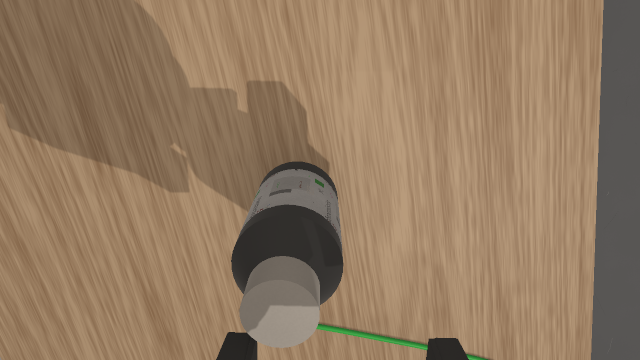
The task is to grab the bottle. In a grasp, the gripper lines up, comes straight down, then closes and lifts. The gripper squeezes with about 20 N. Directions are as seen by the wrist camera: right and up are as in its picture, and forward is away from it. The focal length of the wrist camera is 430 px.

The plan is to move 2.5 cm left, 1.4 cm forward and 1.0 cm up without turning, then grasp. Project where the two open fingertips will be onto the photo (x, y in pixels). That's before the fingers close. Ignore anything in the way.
(202, 315) and (357, 319)

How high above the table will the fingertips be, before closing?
8.7 cm

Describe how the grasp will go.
It slips out of the fingers as they lift.

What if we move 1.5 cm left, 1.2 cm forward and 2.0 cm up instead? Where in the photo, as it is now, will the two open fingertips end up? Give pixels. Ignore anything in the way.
(225, 293) and (382, 297)

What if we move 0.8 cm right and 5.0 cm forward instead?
(288, 313) and (417, 317)
